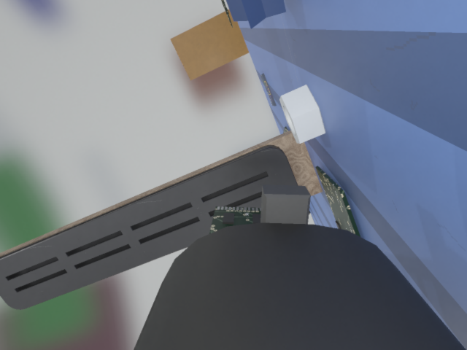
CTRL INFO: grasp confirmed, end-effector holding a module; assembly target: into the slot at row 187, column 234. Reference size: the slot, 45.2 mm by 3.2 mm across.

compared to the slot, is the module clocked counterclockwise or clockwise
clockwise
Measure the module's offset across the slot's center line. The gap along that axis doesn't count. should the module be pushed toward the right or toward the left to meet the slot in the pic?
toward the left
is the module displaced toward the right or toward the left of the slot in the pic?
toward the right
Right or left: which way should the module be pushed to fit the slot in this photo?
It should be pushed to the left.
